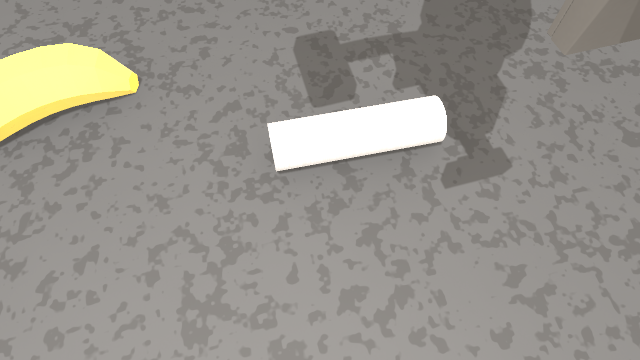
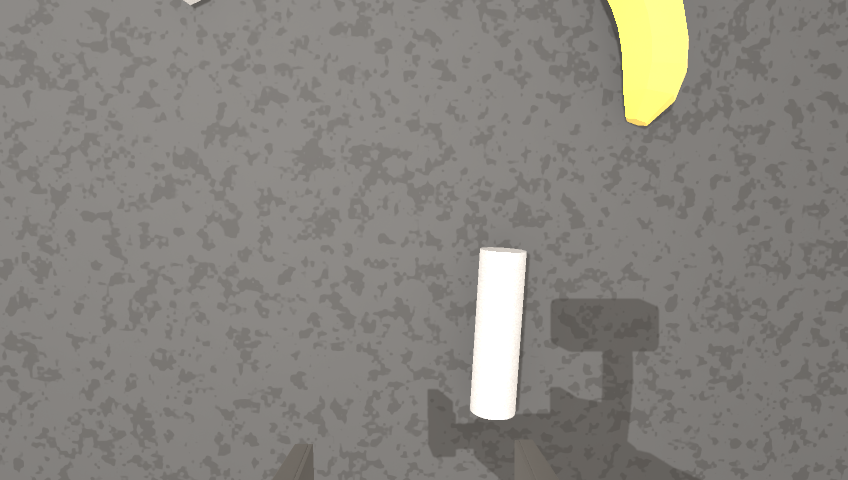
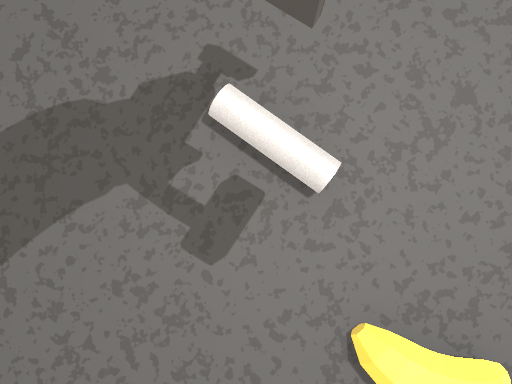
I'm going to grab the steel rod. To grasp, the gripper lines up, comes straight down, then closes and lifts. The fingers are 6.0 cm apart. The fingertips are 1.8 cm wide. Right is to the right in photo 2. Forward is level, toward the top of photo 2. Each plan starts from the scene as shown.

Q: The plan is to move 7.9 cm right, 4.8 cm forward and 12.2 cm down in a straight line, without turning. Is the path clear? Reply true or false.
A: false

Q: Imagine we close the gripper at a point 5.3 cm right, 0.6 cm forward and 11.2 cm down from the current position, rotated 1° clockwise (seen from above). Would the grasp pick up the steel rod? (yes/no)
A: no

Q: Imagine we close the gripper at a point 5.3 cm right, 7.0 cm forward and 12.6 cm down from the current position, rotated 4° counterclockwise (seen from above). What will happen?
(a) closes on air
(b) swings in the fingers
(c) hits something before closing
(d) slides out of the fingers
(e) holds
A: a

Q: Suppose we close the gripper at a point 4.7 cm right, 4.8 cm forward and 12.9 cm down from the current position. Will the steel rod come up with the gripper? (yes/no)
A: yes

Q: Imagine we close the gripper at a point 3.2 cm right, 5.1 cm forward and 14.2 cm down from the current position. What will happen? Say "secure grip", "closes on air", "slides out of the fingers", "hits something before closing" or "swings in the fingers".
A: hits something before closing

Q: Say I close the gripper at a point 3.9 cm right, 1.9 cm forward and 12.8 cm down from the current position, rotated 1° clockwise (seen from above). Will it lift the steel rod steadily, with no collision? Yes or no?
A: Yes

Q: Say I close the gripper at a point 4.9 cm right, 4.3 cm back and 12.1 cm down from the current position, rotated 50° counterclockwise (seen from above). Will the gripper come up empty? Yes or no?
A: Yes

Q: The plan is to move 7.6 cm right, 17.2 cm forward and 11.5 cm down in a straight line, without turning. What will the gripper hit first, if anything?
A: The banana

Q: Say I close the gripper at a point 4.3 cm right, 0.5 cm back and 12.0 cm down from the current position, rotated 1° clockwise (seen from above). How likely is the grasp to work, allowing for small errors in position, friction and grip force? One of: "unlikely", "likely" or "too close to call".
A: too close to call
